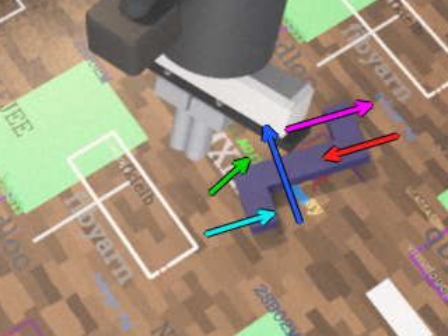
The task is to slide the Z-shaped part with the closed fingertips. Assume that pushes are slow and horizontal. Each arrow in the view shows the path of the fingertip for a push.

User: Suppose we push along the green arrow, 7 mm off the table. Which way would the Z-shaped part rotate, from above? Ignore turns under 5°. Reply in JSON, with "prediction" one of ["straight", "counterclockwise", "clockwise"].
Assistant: {"prediction": "clockwise"}
